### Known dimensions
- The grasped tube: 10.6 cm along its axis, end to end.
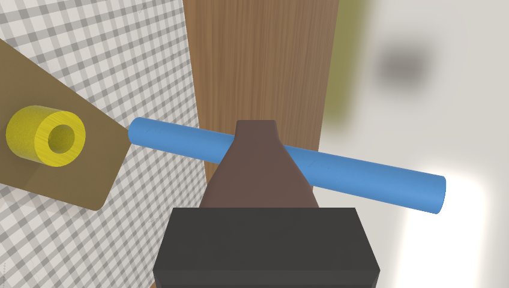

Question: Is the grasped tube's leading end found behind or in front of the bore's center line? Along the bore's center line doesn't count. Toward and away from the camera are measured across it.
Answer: Behind

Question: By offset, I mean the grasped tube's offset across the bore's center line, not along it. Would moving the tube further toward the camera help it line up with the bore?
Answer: Yes

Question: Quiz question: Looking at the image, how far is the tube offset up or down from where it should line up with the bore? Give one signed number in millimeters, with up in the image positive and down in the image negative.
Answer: +10 mm

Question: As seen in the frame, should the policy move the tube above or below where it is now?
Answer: Below

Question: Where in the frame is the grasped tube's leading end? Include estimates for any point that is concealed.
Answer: (138, 130)

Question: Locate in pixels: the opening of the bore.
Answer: (61, 139)

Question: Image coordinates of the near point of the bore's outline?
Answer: (48, 136)

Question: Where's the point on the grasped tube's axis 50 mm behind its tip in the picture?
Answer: (257, 156)

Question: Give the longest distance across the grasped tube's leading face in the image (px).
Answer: 28 px

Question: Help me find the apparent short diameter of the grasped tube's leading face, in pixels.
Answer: 19 px

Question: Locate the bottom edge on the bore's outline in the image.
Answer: (57, 153)

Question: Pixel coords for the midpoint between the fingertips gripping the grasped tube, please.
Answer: (256, 150)

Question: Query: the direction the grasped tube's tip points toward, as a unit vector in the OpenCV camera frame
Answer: [-0.93, -0.19, 0.33]

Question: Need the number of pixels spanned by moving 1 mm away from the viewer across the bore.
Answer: 2.2

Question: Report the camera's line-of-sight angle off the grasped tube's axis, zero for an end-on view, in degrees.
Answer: 51°

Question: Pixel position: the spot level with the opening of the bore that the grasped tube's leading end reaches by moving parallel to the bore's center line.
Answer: (83, 119)

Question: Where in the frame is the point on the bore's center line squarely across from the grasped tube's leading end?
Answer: (118, 153)

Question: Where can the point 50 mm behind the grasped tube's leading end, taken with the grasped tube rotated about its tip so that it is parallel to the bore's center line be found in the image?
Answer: (257, 156)
